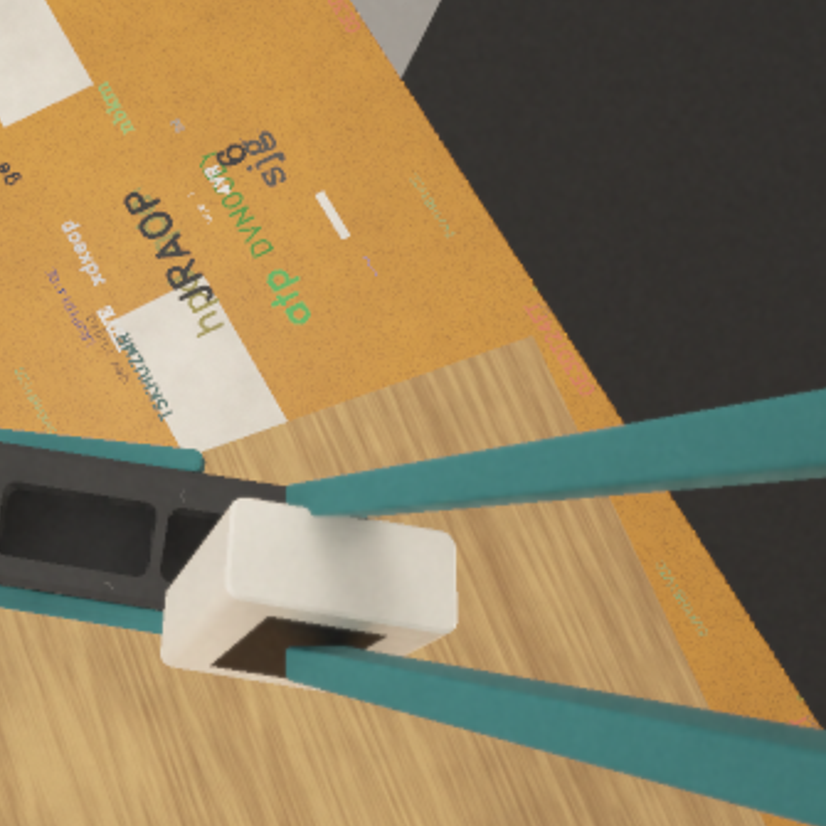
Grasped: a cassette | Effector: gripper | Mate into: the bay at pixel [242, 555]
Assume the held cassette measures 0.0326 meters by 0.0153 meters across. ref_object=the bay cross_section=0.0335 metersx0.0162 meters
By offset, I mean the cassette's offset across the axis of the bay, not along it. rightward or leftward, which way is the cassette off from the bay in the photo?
leftward
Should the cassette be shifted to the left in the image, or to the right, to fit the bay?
It should be shifted to the right.
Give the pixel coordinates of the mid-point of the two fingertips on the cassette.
[312, 582]
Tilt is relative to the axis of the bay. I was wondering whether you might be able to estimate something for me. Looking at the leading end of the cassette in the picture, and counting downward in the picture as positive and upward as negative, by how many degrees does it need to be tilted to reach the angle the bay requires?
-16°
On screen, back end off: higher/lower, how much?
Higher, 16°
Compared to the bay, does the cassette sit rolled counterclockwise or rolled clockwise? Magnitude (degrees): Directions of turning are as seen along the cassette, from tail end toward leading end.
Counterclockwise, 1°
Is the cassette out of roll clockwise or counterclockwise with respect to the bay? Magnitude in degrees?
Counterclockwise, 1°
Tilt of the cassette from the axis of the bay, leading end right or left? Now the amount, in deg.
Left, 9°
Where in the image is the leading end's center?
[252, 638]
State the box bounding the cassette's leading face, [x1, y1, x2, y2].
[161, 587, 338, 691]
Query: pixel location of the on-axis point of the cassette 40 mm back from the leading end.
[341, 565]
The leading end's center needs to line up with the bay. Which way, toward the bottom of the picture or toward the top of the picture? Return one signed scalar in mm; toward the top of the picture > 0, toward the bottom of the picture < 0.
+16.9
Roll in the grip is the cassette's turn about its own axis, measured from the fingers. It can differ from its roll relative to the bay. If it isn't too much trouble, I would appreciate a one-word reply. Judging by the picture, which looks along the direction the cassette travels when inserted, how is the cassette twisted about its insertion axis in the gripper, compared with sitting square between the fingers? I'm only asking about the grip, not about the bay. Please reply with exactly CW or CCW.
CW
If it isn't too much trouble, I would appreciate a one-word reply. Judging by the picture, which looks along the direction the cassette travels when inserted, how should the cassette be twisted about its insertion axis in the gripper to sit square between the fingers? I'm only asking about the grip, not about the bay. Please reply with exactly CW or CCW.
CCW
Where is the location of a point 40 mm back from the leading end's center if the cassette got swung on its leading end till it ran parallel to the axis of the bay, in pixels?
[301, 644]
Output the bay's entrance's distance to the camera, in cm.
20.5 cm
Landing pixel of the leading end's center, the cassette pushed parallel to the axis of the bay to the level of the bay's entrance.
[227, 636]
